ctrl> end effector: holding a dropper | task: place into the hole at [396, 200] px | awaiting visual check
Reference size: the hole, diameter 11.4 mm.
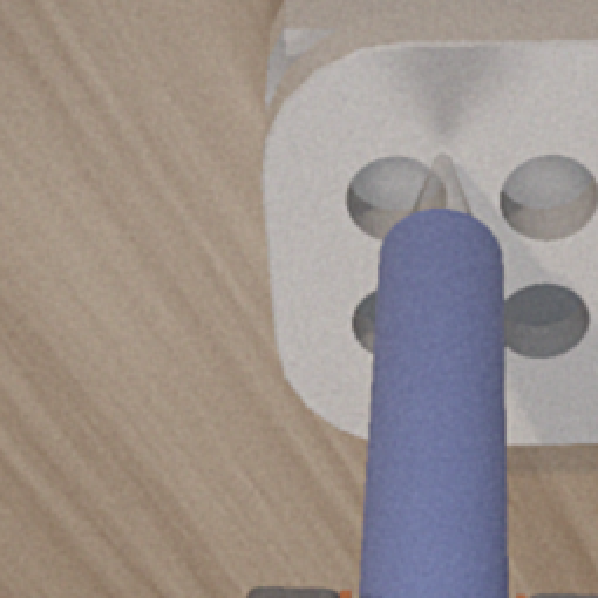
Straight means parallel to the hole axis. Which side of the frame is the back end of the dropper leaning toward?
Left

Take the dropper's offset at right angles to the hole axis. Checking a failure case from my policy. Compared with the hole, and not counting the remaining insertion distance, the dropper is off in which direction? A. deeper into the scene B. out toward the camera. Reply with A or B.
B

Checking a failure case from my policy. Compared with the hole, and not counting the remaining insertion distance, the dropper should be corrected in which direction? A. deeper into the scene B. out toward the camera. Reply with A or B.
A

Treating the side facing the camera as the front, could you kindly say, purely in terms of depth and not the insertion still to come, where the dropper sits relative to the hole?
In front of it

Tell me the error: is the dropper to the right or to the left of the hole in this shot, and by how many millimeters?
To the right, 5.4 millimeters
